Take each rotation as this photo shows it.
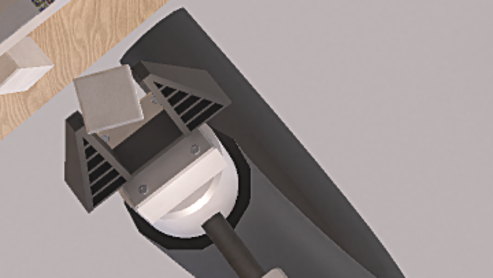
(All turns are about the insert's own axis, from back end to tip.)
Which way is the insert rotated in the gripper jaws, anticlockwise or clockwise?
clockwise
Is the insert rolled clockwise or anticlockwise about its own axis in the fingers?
clockwise
